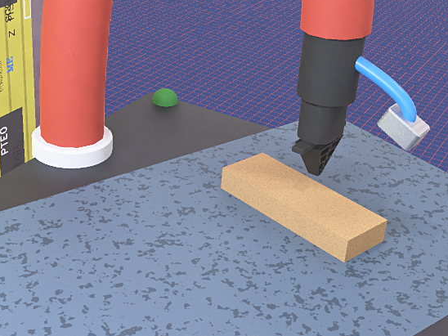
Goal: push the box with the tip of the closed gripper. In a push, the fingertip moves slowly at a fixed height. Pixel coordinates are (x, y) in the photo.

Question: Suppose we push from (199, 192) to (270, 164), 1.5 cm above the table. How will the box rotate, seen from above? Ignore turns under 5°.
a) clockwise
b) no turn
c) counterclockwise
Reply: a
